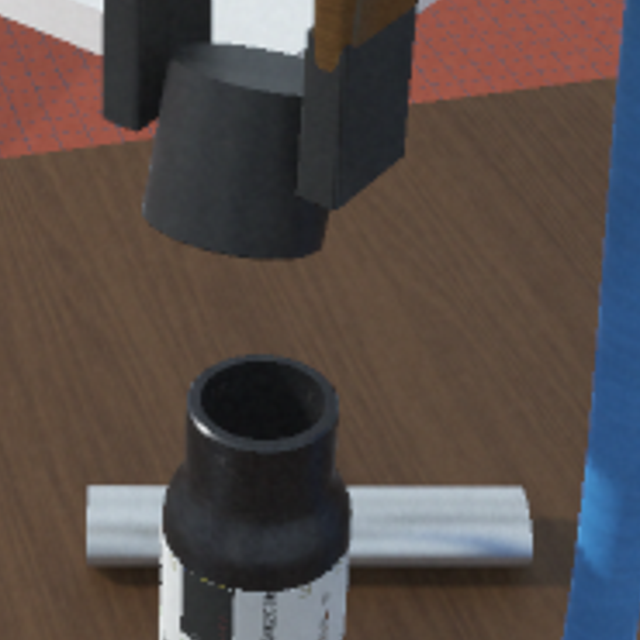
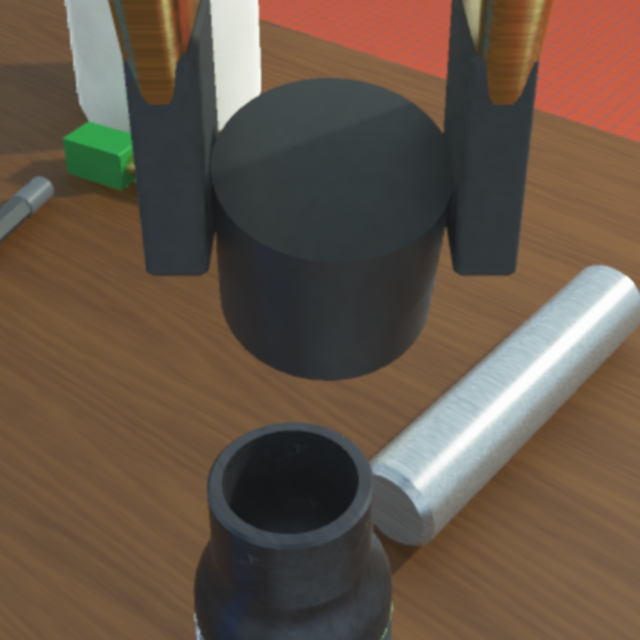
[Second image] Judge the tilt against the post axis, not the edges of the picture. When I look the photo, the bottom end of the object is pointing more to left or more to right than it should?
left
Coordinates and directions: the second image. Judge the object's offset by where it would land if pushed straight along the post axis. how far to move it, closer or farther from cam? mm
closer, 2.6 mm
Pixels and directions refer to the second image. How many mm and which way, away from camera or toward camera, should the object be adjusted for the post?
2.6 mm toward the camera.
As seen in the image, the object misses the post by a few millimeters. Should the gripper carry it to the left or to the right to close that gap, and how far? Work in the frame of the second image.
To the left, 4.9 mm
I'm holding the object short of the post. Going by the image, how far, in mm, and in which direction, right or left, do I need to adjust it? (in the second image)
4.9 mm, left
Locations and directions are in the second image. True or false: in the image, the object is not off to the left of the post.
True
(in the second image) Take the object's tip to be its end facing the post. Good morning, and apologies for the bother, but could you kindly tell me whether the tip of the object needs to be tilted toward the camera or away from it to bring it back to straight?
Toward
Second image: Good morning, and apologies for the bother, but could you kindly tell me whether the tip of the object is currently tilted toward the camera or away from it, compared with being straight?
Away
